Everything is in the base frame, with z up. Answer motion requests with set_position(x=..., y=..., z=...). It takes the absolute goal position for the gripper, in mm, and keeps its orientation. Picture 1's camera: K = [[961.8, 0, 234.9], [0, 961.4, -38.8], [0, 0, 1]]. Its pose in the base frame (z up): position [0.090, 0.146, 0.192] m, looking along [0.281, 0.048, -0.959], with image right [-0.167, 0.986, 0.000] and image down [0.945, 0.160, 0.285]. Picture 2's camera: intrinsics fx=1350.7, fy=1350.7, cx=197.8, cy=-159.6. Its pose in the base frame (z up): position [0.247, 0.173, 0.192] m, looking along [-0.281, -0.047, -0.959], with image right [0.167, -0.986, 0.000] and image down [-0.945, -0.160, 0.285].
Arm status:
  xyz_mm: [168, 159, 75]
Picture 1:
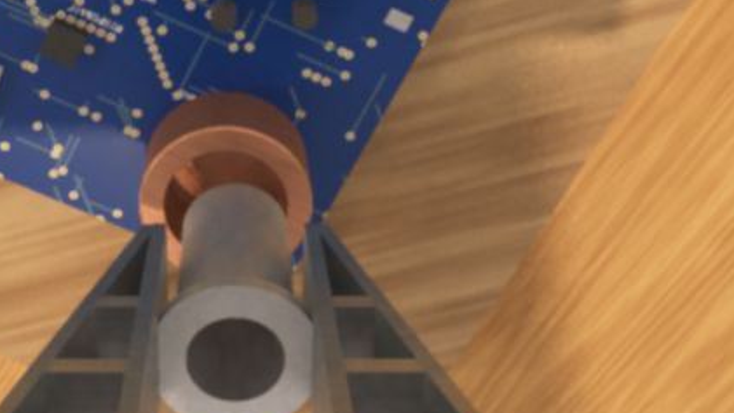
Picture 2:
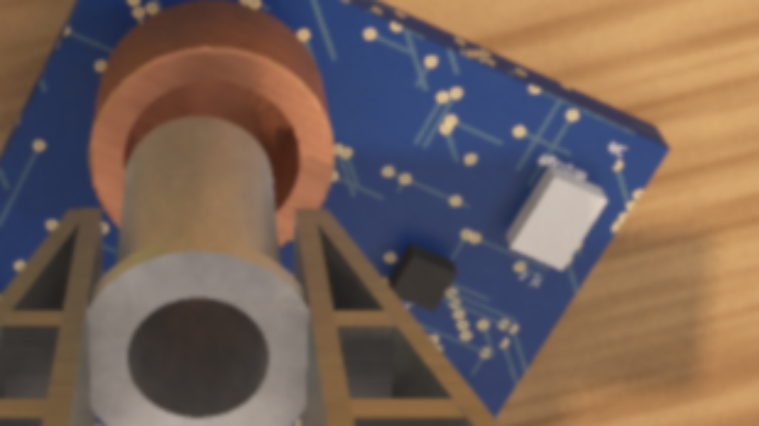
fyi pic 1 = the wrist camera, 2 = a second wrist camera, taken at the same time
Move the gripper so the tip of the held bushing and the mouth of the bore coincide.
set_position(x=168, y=157, z=69)
